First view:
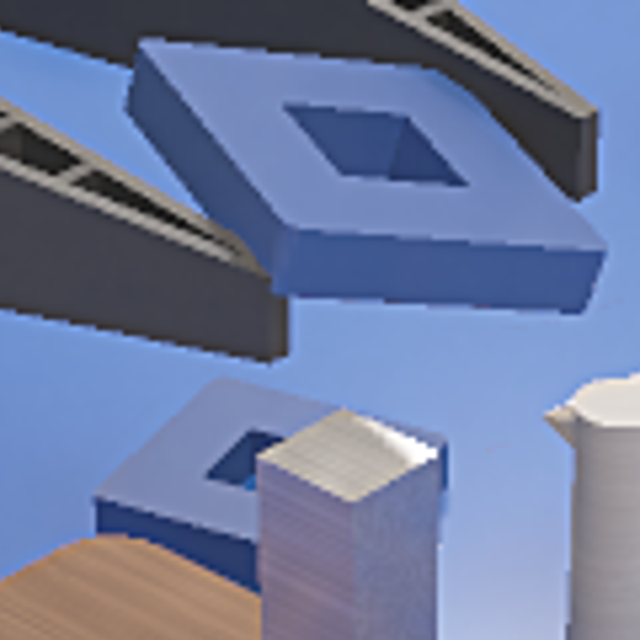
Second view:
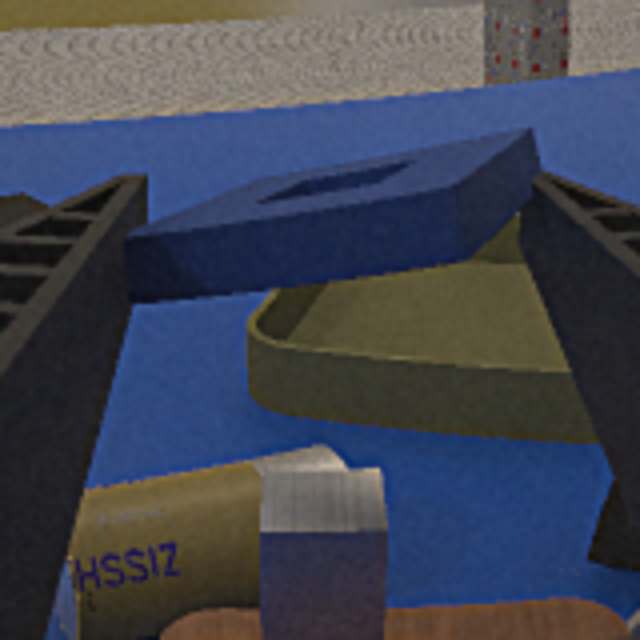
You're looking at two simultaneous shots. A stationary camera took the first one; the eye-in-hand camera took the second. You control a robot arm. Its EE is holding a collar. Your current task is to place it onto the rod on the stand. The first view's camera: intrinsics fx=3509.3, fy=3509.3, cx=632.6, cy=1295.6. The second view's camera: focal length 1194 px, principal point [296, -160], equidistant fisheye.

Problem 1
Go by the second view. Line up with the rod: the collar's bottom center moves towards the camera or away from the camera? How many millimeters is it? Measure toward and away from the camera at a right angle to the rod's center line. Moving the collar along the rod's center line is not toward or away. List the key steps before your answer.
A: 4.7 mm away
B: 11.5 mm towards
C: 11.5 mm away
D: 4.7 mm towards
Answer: The second view: bottom at [352, 244], rod at [322, 499]
The first view: bottom at [354, 210], rod at [348, 454]
Let g be the gap along the axis, d the offset away from the second view's camera, and s the offset to the right in the second view
s ≈ 3.5 mm
In the second view it looks 32.8 mm out along the axis: 0.85 g + 0.53 d - 0.01 s = 32.8
In the first view it looks 27.8 mm out along the axis: 0.86 g - 0.35 d - 0.36 s = 27.8
Solving: g = 35.7 mm, d = 4.7 mm
So: D

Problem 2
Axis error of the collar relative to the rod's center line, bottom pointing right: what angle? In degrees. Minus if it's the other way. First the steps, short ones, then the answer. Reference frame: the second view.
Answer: Bottom at [352, 244]
10 mm back along its center line: [335, 169]
If it were straight, that would be at [353, 170]
The difference has a component of 17.7 px left
At about 7.92 px/mm, that's 17.7 / 7.92 = 2.2 mm
Its rear end leans asin(2.2 / 10) = 13° that way, so its bottom points right
So: +13

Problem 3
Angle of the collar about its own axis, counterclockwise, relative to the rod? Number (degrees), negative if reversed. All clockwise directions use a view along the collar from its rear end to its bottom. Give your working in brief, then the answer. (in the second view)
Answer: Across its bottom, its midline runs from [205, 265] to [514, 217]
Matched to the rod, that would run from [187, 278] to [516, 205]
So it's rolled about 22° clockwise
So: -22

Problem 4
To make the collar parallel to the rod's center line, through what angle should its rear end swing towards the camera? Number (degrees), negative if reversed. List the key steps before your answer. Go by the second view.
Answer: If it were straight, the collar would be seen about 70° from end-on
It's seen about 80° from end-on
Its rear end leans 80 - 70 = 10° away from the camera, so its bottom points towards the camera
So: +10

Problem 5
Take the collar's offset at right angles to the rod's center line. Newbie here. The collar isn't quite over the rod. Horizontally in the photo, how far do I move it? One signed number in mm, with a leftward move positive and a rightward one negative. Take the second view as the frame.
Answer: +3.5 mm

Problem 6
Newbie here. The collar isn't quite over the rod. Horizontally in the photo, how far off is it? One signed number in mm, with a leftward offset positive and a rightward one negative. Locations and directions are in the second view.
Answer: -3.5 mm

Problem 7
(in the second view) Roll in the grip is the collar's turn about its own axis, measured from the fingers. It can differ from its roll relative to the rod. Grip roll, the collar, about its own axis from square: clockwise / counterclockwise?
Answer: Clockwise

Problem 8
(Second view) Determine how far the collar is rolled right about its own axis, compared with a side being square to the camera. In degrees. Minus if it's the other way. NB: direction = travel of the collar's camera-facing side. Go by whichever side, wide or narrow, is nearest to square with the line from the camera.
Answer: -23
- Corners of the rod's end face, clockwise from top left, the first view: [256, 455], [343, 407], [439, 452], [353, 502]
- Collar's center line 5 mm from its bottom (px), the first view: [366, 171]
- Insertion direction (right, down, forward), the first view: [-0.05, 0.72, 0.69]
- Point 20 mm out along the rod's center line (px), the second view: [323, 369]
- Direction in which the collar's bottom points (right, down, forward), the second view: [0.22, 0.96, -0.17]
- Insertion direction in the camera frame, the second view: [0.00, 1.00, 0.01]
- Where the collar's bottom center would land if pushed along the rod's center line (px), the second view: [348, 481]
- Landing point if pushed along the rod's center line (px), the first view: [356, 478]

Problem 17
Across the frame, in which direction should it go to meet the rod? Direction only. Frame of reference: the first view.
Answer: left

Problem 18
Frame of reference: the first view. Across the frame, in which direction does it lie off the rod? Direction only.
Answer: right

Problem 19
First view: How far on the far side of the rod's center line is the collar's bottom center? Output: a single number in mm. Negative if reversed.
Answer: -5.9

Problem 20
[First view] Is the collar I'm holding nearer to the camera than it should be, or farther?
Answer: It's nearer than it should be.
